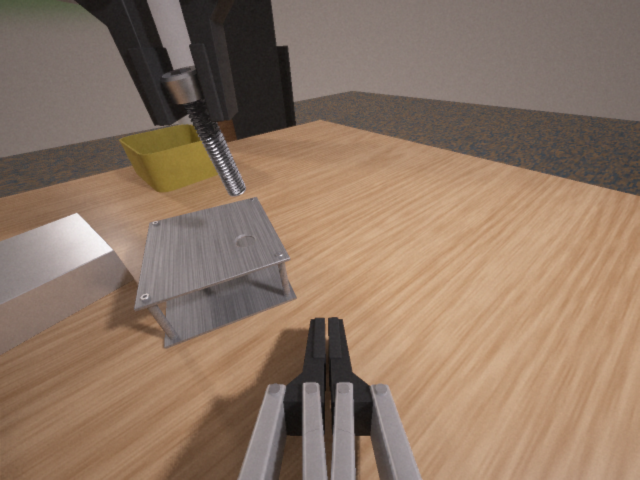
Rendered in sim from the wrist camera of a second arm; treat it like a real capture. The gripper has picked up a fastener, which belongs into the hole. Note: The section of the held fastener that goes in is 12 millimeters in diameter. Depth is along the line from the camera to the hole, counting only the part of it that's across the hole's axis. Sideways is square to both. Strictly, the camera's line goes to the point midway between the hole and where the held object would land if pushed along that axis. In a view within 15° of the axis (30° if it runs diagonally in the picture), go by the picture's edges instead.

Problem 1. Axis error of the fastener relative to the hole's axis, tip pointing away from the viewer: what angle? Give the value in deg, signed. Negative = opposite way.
6.8

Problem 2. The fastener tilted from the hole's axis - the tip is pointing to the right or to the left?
Right

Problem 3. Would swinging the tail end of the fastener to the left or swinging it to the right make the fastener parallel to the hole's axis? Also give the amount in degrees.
8.9° right

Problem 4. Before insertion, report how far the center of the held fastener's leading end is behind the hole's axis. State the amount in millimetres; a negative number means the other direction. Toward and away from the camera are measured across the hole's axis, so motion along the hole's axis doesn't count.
1.1

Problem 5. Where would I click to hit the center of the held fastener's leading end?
(237, 191)

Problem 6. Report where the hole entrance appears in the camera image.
(245, 240)

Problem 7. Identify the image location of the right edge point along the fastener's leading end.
(246, 188)

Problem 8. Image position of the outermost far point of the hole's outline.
(243, 235)

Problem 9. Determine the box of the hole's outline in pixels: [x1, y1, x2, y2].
[235, 234, 254, 246]

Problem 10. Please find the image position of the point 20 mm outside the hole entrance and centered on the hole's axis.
(238, 216)

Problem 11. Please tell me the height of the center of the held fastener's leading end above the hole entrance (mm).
37.0

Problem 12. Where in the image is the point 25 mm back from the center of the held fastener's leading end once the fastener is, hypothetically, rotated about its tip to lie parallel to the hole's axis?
(226, 151)

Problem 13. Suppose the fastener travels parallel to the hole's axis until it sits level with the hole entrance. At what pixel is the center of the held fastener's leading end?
(250, 237)
